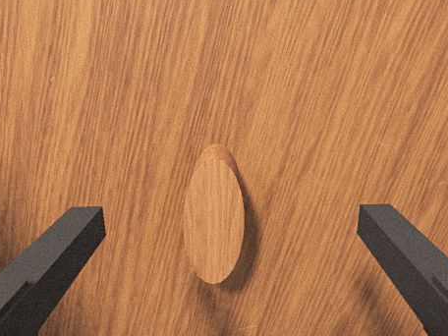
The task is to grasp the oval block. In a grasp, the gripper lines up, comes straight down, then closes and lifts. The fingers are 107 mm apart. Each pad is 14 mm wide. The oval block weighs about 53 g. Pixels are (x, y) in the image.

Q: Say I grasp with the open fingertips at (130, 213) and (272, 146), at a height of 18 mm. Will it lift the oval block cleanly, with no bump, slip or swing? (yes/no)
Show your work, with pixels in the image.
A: Way in: clear.
The fingers overlap it by 14 mm from their tips.
Width at the pads: 36 mm
Once gripped, the pads press on it about 15° from head-on.
Weight: about 53 g
Center of mass: (215, 212), 28 mm horizontally from the middle of where it's gripped
The pads can hold that.
Answer: yes
